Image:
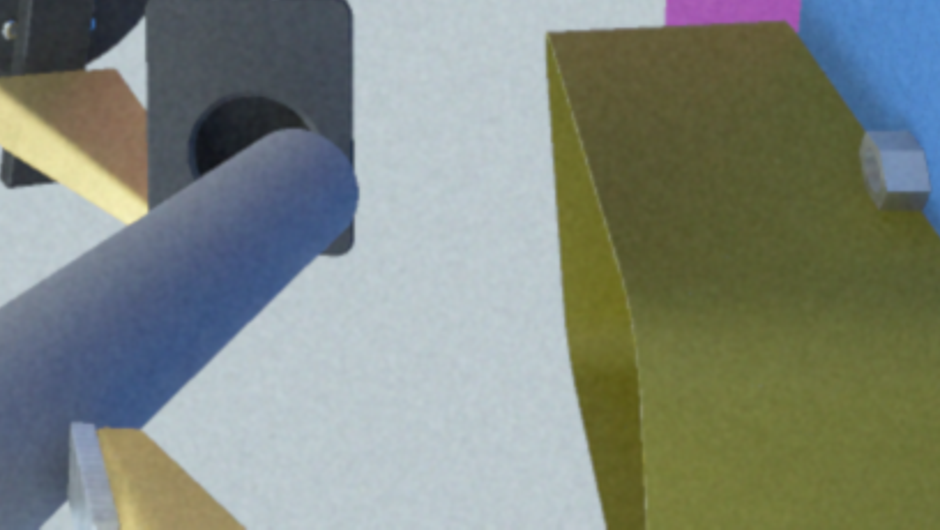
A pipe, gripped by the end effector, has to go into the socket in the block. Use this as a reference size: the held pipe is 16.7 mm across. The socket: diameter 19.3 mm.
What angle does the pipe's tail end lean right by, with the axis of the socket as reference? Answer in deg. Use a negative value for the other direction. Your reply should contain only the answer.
-19
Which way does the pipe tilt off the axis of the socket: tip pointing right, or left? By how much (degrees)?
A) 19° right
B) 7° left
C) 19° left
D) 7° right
A
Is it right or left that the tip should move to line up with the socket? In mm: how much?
6 mm left
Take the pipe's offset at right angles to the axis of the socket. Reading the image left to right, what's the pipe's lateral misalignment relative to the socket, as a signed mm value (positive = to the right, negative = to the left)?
+6 mm
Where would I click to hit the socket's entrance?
(255, 156)
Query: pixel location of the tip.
(300, 185)
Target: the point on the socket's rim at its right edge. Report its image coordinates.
(317, 160)
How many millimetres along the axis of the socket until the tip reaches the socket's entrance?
Hard to tell from nearly end-on: about 5 to 27 mm. A look from the side would settle it.
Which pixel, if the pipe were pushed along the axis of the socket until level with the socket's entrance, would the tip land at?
(297, 154)
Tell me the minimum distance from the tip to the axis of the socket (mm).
7
